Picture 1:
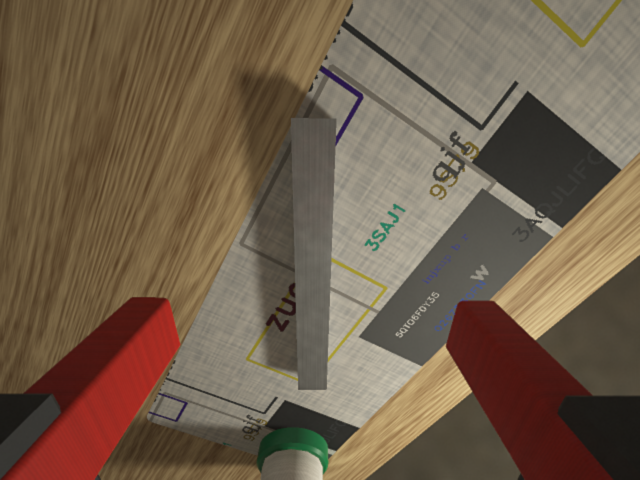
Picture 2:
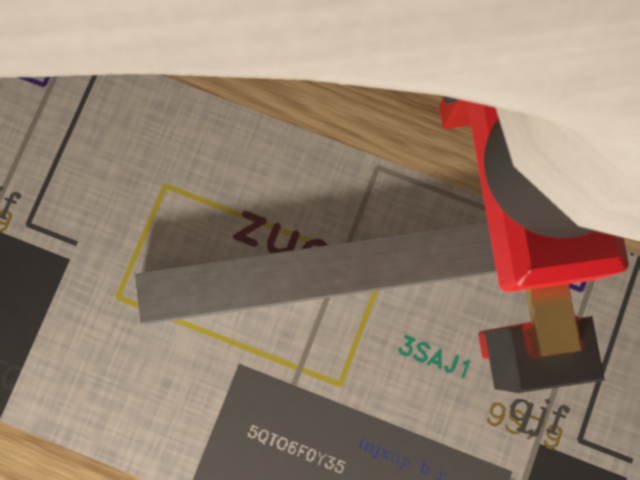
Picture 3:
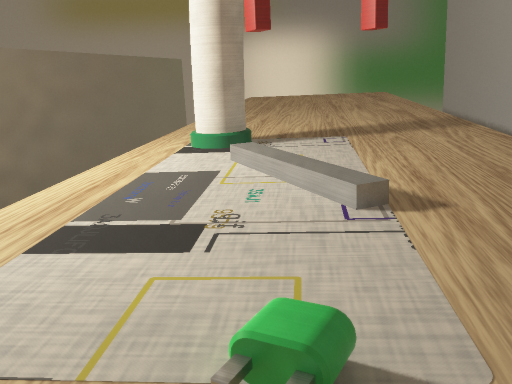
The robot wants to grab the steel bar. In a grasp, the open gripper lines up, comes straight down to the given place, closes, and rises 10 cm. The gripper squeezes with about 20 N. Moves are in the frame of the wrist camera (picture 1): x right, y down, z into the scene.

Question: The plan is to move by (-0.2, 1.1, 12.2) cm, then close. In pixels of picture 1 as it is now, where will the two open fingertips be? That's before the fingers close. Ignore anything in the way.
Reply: (257, 287) and (372, 288)

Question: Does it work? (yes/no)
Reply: no

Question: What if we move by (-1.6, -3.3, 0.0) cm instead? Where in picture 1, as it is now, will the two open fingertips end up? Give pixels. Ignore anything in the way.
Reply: (128, 228) and (403, 232)

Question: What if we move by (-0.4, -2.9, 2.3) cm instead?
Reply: (195, 237) and (414, 240)

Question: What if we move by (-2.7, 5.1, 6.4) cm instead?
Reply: (190, 373) and (350, 374)

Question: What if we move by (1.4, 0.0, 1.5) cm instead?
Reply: (231, 310) and (464, 312)
